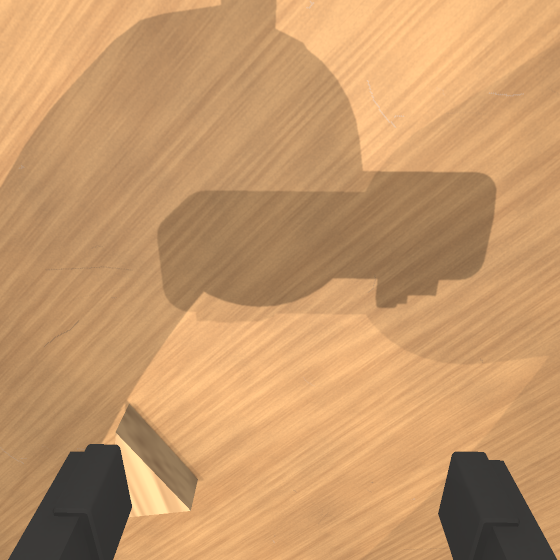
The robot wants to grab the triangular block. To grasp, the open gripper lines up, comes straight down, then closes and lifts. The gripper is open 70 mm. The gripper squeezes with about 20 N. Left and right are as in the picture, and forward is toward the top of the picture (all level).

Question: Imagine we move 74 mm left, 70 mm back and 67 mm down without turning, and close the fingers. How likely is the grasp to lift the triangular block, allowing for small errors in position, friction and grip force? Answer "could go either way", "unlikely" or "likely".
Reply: likely

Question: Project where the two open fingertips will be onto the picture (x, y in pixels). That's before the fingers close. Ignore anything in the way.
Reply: [32, 460] and [194, 463]

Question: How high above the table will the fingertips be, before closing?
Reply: 5 mm

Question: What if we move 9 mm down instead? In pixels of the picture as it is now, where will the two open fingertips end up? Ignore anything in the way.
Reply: [139, 446] and [432, 452]

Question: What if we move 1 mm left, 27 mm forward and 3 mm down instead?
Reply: [108, 366] and [456, 372]
